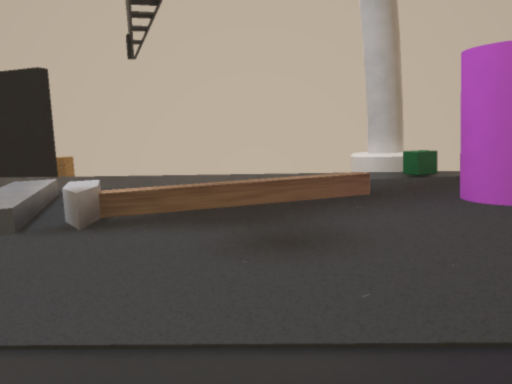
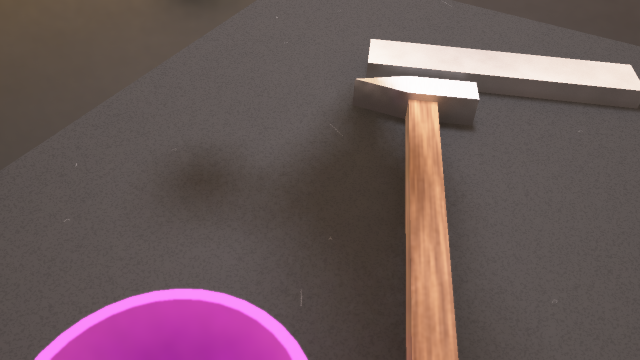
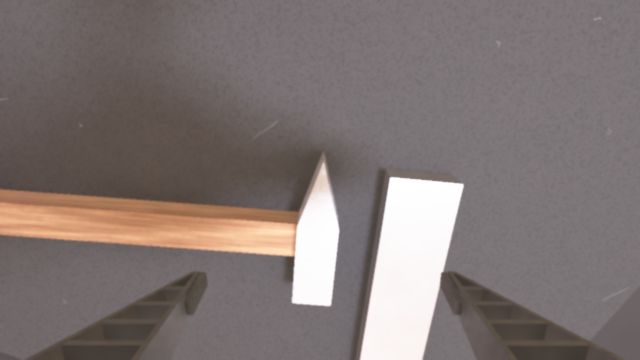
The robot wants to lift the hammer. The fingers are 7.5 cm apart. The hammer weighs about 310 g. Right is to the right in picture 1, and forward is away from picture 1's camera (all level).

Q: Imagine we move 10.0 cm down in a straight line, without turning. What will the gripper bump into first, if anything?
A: The solid steel bar
